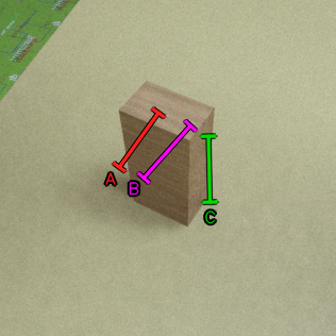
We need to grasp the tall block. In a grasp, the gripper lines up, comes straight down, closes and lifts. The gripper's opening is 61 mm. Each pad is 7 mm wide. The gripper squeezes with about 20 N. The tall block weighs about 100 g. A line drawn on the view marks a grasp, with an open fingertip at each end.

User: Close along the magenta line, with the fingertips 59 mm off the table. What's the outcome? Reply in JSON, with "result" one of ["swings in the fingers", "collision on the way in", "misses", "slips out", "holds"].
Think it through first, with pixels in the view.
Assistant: Open fingertips: (143, 177) and (190, 125)
Way in: clear.
The fingers overlap it by 38 mm from their tips.
Width at the pads: 33 mm
Once gripped, the pads press on it head-on.
Weight: about 100 g
Center of mass: (168, 160), 1 mm horizontally from the middle of where it's gripped
The pads can hold that.
Answer: {"result": "holds"}
